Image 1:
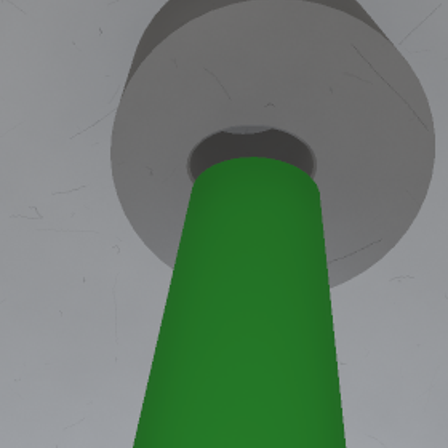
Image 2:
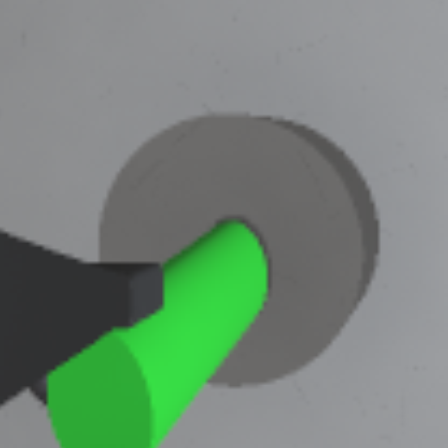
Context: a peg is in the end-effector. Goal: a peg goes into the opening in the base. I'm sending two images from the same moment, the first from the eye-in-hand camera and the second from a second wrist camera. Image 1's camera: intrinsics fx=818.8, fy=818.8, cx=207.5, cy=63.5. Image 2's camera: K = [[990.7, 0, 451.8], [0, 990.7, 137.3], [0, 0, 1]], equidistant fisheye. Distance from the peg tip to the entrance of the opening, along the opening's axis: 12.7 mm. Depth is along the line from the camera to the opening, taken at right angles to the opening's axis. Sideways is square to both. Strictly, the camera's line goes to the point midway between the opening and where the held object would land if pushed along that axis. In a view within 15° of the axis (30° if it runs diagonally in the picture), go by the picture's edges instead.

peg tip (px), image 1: (255, 196)
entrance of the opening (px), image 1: (251, 166)
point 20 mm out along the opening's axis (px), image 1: (256, 200)
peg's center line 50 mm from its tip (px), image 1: (248, 315)
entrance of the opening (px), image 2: (234, 270)
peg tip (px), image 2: (232, 274)
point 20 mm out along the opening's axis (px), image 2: (218, 279)
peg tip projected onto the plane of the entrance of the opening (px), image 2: (242, 269)
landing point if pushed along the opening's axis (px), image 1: (252, 174)
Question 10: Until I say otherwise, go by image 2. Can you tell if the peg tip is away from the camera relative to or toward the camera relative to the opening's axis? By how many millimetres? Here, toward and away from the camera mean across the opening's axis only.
toward, 2 mm
